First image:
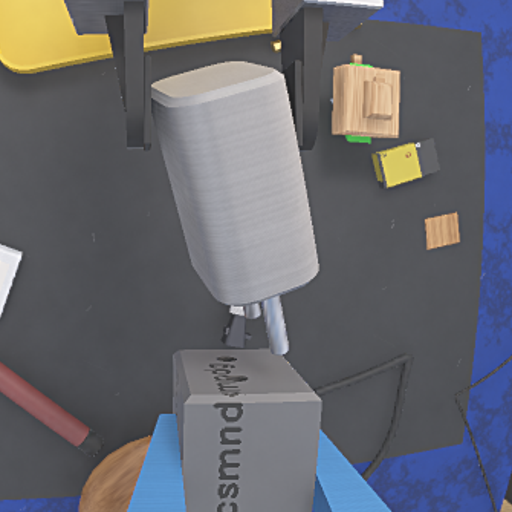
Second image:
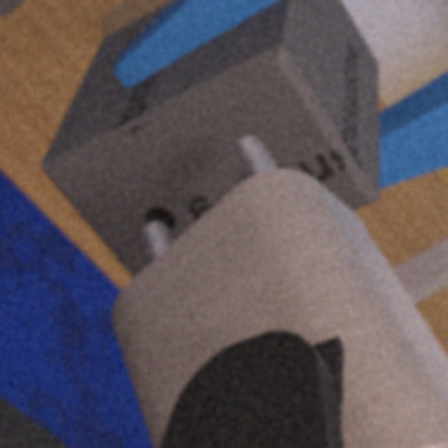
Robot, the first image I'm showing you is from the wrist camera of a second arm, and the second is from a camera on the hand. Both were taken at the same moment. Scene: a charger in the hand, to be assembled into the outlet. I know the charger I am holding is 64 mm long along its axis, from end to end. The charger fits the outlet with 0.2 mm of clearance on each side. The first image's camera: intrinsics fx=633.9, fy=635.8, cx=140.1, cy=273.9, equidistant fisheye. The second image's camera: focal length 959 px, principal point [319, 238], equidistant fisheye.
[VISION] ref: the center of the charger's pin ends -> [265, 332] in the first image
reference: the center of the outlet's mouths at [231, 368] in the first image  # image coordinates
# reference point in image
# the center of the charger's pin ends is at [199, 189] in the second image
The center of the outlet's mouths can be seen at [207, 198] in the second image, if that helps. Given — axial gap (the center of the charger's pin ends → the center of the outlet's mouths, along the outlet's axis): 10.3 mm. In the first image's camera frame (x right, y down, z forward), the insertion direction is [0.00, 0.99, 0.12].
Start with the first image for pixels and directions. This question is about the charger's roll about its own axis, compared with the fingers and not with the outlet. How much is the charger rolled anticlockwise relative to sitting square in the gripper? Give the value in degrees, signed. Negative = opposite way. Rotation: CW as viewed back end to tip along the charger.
+11
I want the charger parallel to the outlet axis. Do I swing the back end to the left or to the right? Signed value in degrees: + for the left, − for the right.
-12
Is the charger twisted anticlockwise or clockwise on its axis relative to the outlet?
Anticlockwise
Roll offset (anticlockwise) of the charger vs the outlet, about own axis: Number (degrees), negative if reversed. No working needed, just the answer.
+8
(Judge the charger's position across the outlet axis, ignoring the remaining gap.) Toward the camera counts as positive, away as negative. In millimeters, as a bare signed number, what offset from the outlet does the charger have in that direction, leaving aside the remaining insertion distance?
4
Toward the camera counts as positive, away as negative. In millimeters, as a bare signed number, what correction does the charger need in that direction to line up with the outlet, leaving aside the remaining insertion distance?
-4
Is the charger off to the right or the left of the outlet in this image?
The right
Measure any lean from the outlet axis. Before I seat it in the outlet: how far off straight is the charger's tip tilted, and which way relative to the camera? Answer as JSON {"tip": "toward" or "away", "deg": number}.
{"tip": "away", "deg": 22}
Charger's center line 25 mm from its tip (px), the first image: [247, 242]
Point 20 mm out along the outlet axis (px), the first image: [233, 290]
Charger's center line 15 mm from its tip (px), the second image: [230, 256]
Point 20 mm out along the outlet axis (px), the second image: [189, 281]
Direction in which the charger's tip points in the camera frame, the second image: [-0.37, -0.64, 0.68]
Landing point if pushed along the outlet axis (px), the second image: [209, 150]
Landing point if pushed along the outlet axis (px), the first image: [264, 373]
